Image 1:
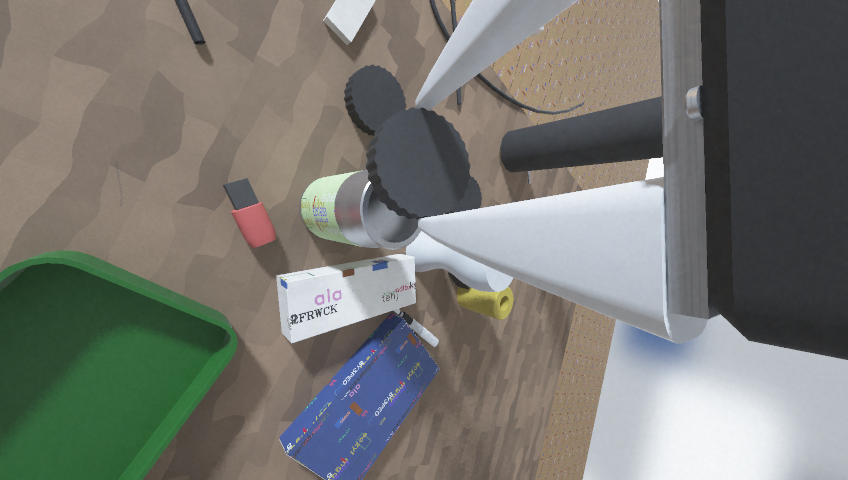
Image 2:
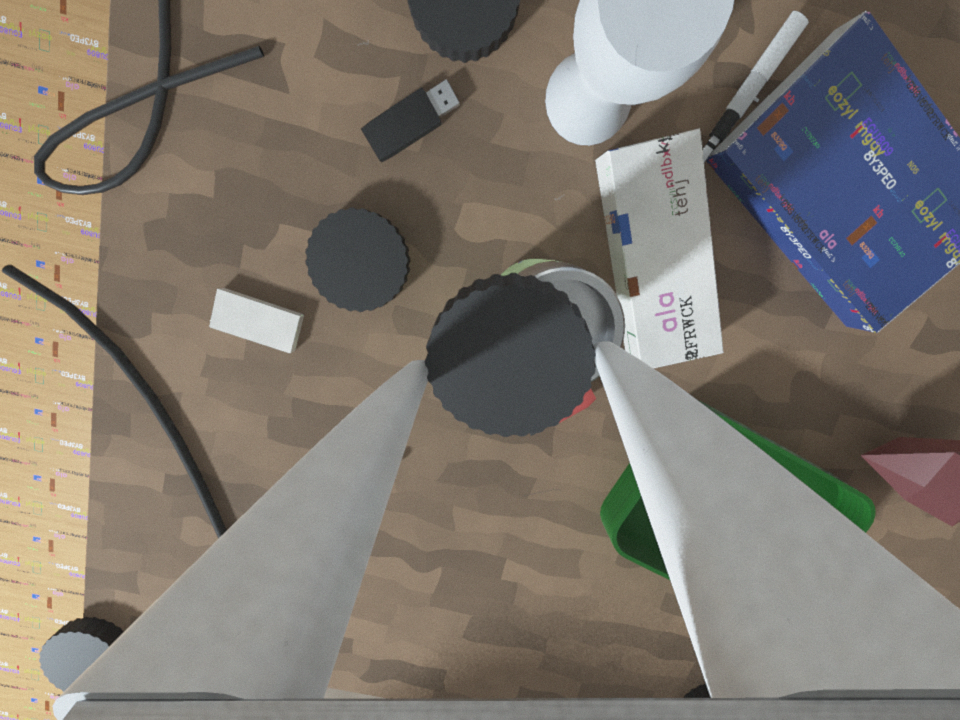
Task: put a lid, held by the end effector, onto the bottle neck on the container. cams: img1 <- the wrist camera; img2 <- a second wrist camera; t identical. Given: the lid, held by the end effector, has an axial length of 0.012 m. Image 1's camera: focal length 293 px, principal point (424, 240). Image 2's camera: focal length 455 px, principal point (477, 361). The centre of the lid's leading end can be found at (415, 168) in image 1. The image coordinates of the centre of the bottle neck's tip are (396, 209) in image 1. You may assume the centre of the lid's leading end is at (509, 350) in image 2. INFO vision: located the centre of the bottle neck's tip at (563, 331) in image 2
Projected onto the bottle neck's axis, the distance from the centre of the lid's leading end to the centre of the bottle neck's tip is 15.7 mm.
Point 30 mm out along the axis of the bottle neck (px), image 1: (433, 210)
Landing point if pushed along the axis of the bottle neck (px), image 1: (397, 171)
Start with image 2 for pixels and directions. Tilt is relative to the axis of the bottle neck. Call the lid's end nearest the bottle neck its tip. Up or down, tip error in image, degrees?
Up 13°
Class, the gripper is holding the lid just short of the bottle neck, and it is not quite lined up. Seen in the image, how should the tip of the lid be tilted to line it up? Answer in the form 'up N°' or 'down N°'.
down 13°
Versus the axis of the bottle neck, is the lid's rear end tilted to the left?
Yes
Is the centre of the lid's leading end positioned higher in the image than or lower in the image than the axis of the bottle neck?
Lower
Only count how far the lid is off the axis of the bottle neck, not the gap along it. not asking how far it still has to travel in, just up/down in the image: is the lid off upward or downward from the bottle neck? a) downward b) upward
a
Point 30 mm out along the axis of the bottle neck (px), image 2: (583, 348)
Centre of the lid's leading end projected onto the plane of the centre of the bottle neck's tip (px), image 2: (506, 341)
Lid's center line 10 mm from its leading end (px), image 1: (424, 164)
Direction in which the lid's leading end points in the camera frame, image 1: [-0.49, 0.02, 0.87]
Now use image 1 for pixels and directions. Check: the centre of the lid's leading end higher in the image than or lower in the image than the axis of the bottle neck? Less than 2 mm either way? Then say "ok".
Higher
